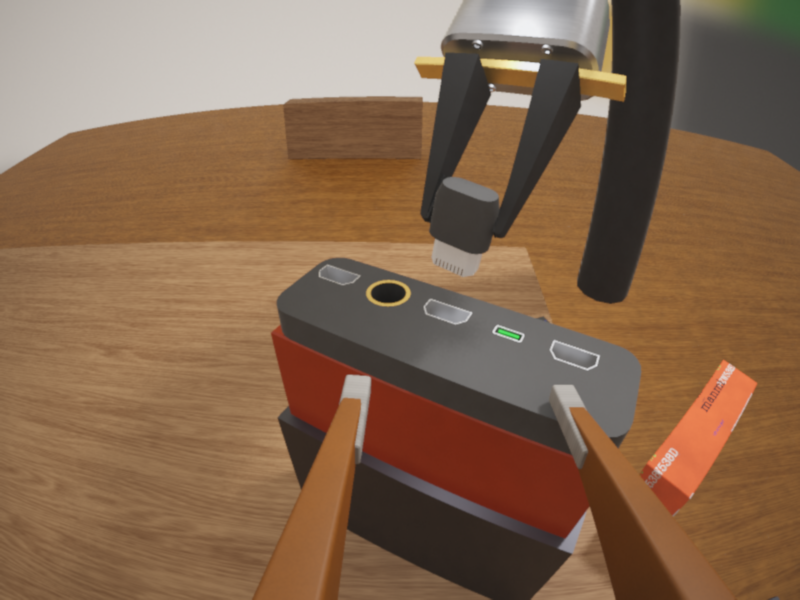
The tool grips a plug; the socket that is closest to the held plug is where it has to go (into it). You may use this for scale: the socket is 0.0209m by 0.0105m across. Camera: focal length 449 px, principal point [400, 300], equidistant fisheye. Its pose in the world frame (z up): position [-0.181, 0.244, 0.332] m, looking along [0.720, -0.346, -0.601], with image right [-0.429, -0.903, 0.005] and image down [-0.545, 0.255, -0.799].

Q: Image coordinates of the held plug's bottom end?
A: [452, 265]

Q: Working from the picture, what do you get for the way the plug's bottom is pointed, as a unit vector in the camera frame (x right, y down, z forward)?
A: [-0.12, 0.75, 0.65]

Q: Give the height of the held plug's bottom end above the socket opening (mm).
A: 24 mm

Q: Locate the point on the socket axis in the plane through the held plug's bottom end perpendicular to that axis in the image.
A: [449, 269]

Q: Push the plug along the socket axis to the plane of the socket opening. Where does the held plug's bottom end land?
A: [449, 308]

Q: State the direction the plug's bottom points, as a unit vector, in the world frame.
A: [0.11, 0.08, -0.99]

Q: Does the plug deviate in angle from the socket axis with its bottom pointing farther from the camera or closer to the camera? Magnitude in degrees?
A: farther, 3°

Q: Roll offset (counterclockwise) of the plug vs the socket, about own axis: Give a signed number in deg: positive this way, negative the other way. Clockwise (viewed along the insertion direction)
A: -1

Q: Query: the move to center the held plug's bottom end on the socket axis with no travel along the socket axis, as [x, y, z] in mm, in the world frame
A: [-2.2, 3.0, 0.0]

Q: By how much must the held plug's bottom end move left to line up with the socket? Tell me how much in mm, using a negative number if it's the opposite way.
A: 1

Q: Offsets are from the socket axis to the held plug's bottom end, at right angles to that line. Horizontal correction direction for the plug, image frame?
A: left

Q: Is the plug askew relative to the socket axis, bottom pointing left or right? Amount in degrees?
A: left, 7°

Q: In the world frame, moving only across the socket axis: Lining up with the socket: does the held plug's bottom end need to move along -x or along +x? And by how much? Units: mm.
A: -x, 2 mm

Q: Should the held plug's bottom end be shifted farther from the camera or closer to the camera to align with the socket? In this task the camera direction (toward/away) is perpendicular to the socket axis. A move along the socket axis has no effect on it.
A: closer

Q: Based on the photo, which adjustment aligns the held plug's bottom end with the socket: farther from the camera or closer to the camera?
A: closer

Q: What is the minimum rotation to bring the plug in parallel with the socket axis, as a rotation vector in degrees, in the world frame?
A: [-4, 6, 0]

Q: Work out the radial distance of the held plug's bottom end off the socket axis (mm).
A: 4 mm
